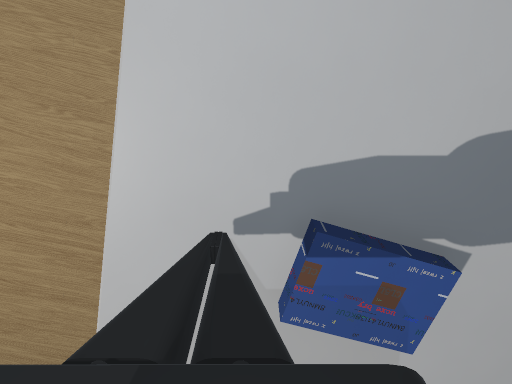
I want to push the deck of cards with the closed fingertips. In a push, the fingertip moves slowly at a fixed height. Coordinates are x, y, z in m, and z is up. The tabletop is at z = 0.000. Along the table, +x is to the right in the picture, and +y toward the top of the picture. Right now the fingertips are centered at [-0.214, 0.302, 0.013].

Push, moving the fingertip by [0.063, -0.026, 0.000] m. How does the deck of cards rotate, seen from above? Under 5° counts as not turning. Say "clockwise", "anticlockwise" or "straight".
straight

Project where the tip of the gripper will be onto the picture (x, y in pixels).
[327, 279]

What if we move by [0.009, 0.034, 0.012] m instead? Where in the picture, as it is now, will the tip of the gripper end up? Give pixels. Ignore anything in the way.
[230, 188]

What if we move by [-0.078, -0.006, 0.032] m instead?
[43, 283]
